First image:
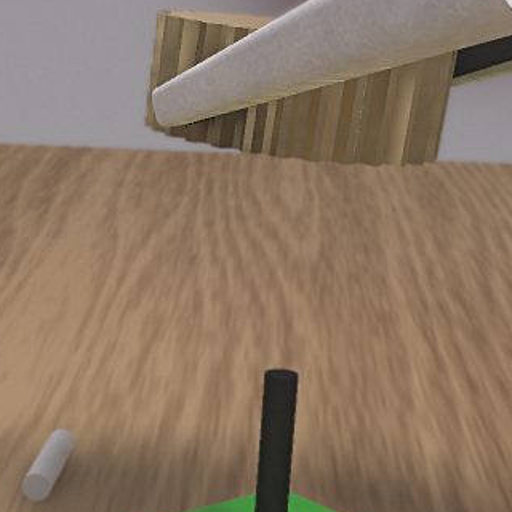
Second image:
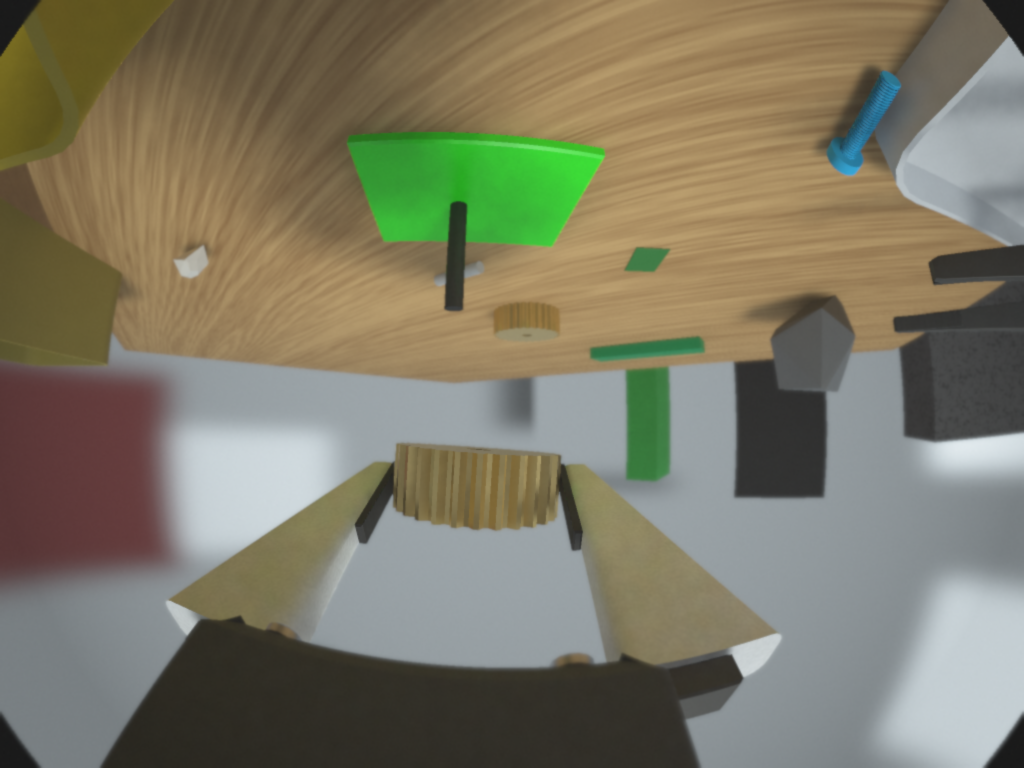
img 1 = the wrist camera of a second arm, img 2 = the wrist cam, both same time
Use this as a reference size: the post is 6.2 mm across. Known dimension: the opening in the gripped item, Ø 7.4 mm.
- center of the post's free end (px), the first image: (281, 373)
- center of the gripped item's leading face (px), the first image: (288, 139)
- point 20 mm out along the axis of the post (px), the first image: (289, 267)
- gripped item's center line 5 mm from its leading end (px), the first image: (293, 109)
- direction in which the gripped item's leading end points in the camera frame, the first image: [-0.10, 0.94, 0.32]
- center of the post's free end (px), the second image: (453, 309)
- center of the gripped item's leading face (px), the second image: (478, 449)
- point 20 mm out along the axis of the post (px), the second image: (452, 370)
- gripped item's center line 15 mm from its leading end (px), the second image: (475, 499)
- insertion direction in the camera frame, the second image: [0.00, -1.00, 0.09]
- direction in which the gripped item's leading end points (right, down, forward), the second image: [0.06, -0.99, 0.14]
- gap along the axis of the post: 44.1 mm
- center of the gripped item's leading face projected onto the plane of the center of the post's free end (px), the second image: (479, 304)
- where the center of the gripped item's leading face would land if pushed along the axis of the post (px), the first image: (270, 388)
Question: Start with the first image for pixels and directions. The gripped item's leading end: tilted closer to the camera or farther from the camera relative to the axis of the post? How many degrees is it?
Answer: closer, 1°
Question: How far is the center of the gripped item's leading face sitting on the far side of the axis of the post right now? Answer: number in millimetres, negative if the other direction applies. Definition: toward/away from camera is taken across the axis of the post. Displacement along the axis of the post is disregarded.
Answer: -9.7
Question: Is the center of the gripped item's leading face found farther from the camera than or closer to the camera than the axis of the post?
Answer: closer
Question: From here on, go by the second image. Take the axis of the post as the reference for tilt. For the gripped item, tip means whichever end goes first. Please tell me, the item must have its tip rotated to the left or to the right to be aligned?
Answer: To the left.
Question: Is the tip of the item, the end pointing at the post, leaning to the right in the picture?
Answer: Yes
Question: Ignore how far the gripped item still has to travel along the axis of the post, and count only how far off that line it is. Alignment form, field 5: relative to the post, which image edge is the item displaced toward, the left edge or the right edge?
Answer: Right edge
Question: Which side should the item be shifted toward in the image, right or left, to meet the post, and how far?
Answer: Left, 8.2 mm
